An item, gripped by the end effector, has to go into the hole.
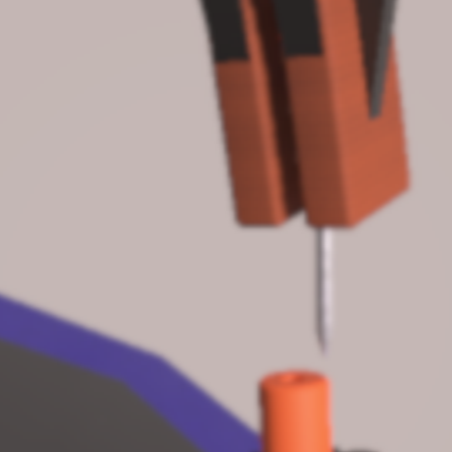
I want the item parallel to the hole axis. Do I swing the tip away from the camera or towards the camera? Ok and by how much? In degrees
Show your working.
If it were straight, the item would be seen about 76° from end-on
It's seen about 76° from end-on
Its rear end leans 76 - 76 = 0°
=> 0°
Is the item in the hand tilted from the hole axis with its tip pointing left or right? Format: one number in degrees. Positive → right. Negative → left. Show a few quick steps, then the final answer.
Tip at (324,355)
10 mm back along its center line: (324,270)
If it were straight, that would be at (321,270)
The difference has a component of 3.2 px right
At about 8.78 px/mm, that's 3.2 / 8.78 = 0.4 mm
Its rear end leans asin(0.4 / 10) = 2° that way, so its tip points left
=> -2
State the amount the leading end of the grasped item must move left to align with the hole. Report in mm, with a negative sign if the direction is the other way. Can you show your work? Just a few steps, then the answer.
Tip at (324,355), hole at (293,378)
Gap along the axis ≈ 2.1 mm
Pushed straight in, it lands at (325,373)
Its miss has a component of 32.1 px right
Scale that way ≈ 8.67 px/mm
Offset = 32.1 / 8.67 = 3.7 mm
=> 3.7
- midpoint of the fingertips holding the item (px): (326,207)
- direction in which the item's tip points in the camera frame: [0.02, 0.98, 0.19]
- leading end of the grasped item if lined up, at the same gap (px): (292,360)
